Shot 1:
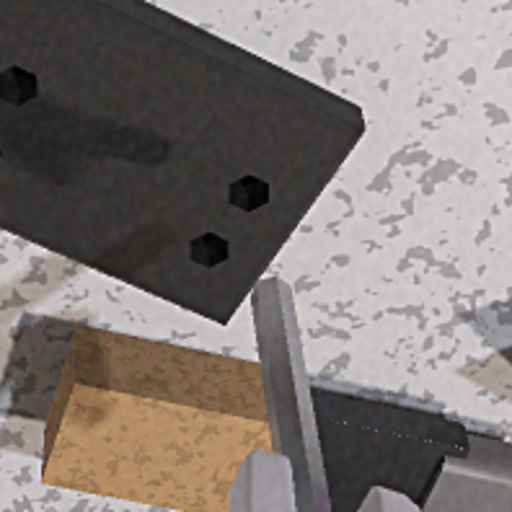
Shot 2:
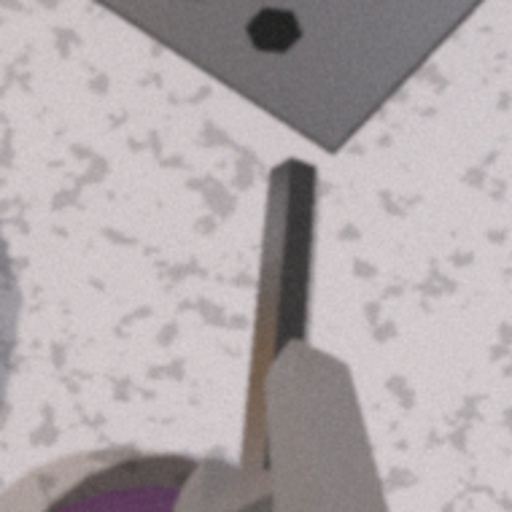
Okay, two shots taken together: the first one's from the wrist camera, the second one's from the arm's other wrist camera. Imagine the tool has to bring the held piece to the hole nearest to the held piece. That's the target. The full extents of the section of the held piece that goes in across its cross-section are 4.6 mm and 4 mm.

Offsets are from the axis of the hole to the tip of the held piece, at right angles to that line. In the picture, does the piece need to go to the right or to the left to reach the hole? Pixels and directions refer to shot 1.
It needs to go to the left.

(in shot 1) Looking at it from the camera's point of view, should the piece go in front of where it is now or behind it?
behind

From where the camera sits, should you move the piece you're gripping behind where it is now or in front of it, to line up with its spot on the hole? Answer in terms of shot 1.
Behind

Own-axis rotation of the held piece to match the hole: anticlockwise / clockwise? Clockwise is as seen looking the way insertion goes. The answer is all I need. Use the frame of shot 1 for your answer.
anticlockwise

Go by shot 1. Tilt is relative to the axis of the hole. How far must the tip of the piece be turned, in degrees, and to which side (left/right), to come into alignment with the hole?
1.8 degrees, right

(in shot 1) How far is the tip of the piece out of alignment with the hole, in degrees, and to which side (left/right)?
1.8 degrees, left

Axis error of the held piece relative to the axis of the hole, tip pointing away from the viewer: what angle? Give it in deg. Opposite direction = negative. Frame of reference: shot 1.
-4.4

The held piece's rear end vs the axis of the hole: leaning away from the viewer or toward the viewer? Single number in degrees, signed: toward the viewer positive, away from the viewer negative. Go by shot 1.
-4.4

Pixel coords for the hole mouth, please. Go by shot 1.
[248, 193]

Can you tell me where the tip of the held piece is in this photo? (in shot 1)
[270, 290]

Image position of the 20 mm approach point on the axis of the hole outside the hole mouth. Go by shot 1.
[259, 294]

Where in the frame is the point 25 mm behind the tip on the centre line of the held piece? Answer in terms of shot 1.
[298, 462]

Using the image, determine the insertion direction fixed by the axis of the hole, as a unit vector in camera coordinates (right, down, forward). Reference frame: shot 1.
[-0.04, -0.51, 0.86]

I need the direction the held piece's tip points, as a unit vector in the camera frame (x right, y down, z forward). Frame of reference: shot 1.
[-0.08, -0.57, 0.82]

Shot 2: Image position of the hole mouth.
[274, 30]

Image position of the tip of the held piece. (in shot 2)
[295, 176]

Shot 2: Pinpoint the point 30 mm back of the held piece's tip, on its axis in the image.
[274, 431]

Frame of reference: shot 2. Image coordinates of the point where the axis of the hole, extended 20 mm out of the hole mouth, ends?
[278, 155]

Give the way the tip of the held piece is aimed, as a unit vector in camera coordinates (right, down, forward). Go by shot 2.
[0.12, -0.51, 0.85]

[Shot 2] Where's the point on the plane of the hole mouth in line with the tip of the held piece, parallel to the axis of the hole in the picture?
[288, 42]

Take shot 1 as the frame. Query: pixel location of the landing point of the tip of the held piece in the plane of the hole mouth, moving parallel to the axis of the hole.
[257, 182]

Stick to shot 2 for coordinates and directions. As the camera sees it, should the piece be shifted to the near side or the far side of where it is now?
the near side

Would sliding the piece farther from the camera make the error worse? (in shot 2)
Yes
